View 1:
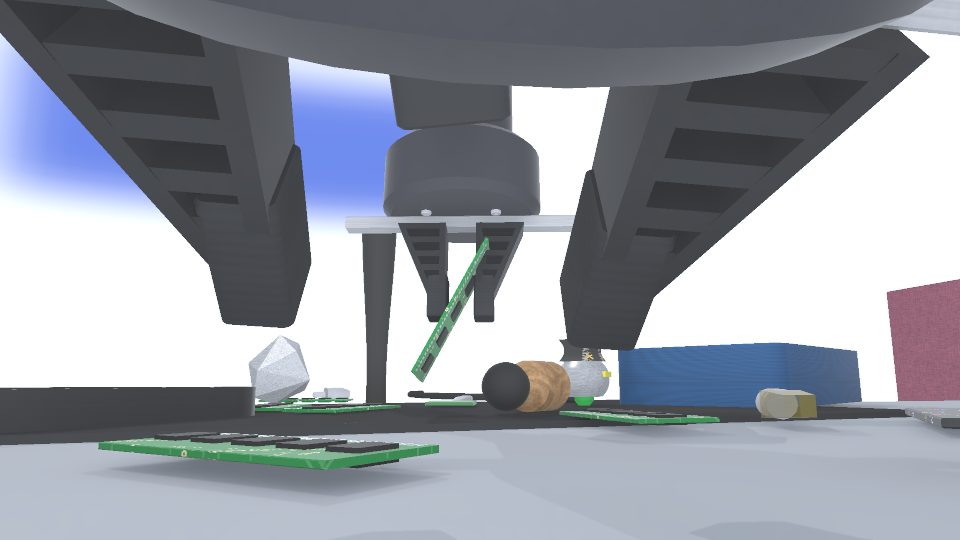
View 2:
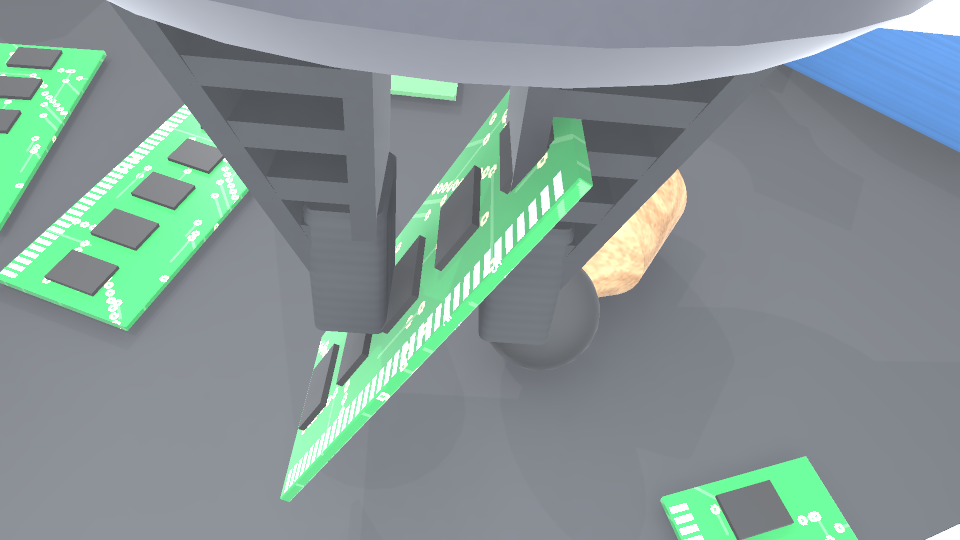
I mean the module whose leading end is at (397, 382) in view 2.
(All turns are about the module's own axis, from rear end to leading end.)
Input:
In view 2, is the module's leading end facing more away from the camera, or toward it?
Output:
Toward
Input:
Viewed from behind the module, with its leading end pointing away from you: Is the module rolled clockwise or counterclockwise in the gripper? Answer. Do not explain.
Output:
Counterclockwise
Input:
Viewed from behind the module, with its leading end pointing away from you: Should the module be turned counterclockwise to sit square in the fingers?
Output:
No
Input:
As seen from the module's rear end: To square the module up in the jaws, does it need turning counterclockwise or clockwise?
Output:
Clockwise
